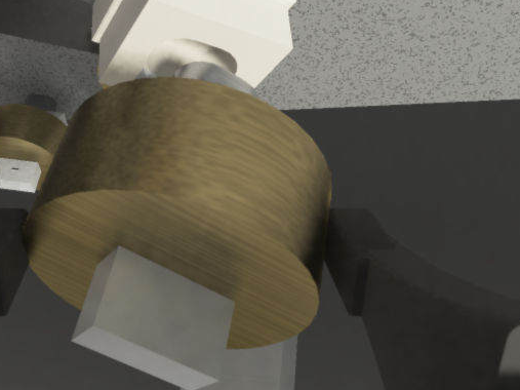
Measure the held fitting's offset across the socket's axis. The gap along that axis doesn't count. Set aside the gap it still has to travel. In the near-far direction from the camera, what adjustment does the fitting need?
Move it farther from the camera.
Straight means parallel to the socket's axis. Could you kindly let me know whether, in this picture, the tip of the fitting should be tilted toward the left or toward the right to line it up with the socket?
The tip should be tilted toward the left.
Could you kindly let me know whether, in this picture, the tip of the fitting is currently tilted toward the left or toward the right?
The tip is tilted toward the right.
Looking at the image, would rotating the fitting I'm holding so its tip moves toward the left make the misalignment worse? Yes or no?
No
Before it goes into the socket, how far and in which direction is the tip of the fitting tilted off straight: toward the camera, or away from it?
9° away from the camera
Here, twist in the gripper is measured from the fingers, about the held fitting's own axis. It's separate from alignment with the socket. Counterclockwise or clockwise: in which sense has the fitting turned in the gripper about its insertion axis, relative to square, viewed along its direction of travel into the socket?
Clockwise
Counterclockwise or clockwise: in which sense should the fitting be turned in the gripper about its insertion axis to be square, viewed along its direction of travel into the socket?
Counterclockwise
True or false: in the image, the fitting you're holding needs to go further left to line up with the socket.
True
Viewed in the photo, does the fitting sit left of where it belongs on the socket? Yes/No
No
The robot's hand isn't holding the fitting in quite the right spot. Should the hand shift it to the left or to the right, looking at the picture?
It should shift it to the left.
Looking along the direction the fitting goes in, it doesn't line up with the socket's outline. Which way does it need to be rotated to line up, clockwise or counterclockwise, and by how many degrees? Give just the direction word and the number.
counterclockwise 2
